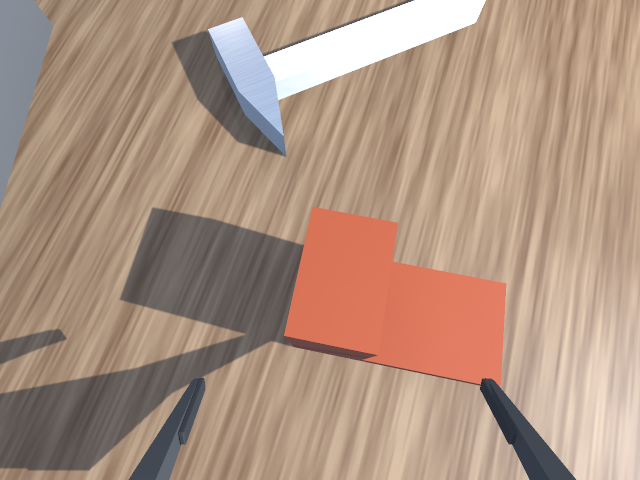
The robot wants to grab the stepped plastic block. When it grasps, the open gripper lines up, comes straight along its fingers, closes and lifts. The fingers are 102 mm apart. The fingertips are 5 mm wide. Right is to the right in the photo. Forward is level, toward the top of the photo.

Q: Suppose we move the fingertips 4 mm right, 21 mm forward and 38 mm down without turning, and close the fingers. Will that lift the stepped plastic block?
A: Yes

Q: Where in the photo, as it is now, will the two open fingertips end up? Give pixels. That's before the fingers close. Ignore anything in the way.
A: [239, 334] and [454, 334]

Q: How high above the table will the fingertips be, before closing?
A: 31 mm
